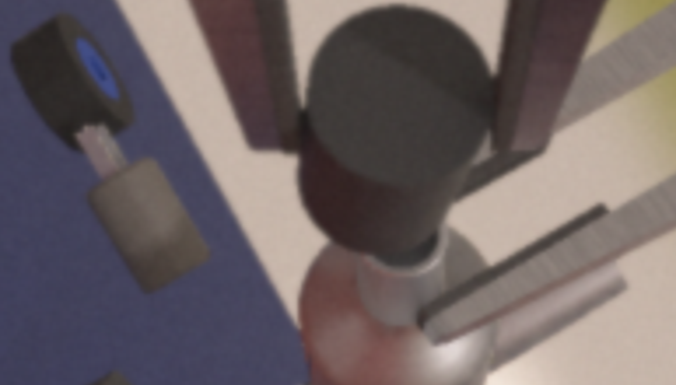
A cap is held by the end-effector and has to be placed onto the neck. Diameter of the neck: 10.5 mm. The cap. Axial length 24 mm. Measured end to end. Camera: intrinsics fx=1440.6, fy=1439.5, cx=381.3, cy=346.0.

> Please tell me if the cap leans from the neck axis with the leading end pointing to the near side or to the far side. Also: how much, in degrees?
5° to the far side
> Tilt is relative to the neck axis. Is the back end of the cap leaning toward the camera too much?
Yes
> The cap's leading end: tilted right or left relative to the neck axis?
left
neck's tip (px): (401, 232)
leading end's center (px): (376, 178)
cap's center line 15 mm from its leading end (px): (390, 129)
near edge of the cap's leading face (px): (375, 256)
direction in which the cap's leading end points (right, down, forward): [-0.09, 0.18, 0.98]
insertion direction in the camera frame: [0.00, 0.27, 0.96]
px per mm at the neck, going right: 9.0
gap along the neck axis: 17 mm
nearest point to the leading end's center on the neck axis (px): (403, 174)
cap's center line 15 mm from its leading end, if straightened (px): (375, 115)
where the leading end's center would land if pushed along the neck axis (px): (377, 235)
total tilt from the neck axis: 8°
